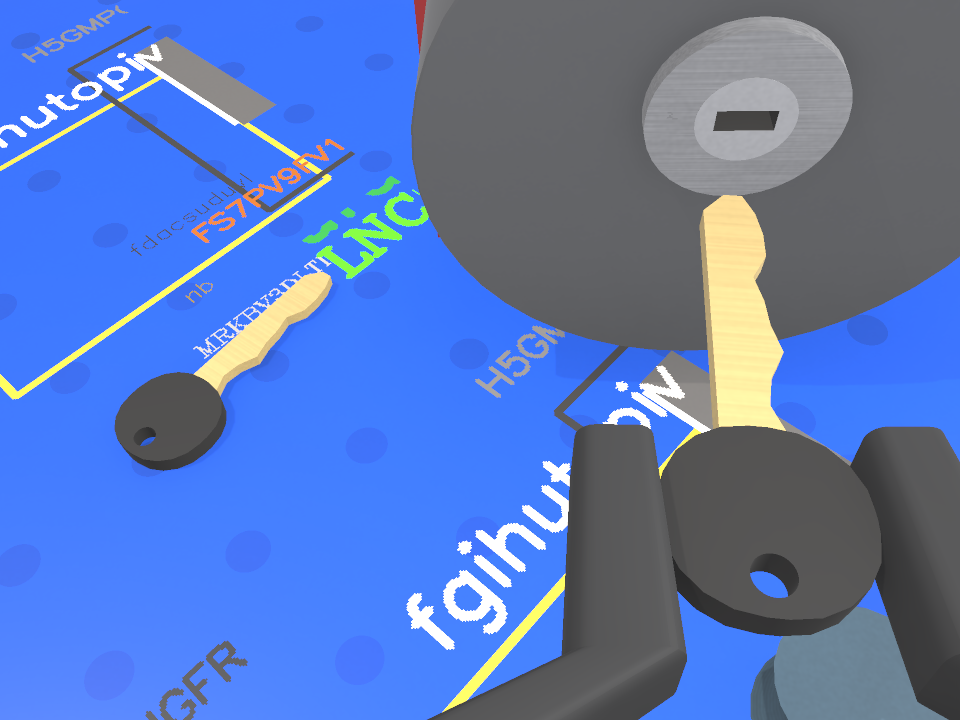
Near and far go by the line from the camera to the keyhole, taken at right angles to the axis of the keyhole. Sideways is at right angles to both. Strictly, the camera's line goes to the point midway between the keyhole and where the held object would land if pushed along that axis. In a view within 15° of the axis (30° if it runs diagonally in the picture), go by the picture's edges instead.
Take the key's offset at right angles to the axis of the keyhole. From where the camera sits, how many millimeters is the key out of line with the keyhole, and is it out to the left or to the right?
3.8 mm, to the left
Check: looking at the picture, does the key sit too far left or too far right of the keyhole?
Too far left
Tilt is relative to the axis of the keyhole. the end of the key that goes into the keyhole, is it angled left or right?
right
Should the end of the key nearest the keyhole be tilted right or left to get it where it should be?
left
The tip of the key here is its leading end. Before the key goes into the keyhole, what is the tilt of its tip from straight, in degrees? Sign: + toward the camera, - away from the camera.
-3.8°
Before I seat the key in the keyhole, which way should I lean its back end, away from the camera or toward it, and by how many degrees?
Away from the camera, by 3.8 degrees.
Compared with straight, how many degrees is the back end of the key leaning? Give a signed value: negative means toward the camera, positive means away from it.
-3.8°
